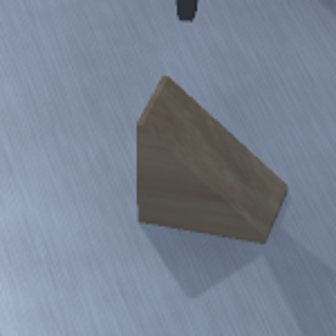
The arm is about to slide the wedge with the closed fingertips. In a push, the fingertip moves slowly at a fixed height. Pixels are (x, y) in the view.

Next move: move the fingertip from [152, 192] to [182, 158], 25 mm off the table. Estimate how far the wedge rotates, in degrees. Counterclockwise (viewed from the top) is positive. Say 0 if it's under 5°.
0
